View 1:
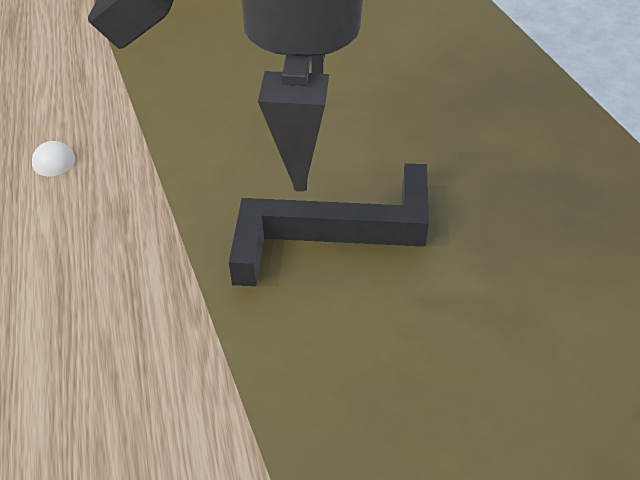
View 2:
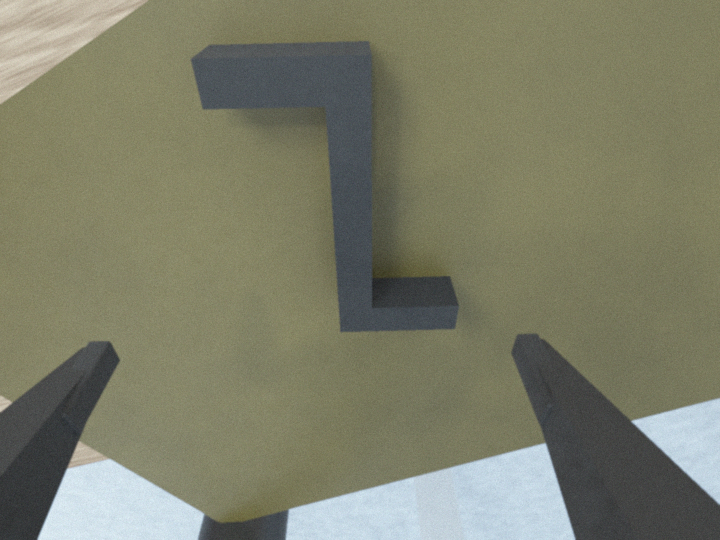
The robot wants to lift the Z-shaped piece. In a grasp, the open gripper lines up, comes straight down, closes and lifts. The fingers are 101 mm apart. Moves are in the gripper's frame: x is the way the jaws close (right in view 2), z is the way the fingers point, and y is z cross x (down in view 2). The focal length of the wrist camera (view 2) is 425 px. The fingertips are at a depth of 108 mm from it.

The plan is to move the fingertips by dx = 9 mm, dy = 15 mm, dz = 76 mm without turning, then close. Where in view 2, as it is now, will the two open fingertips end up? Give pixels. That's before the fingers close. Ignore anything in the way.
[228, 235] and [470, 232]

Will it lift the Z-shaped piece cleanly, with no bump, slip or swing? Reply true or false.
false
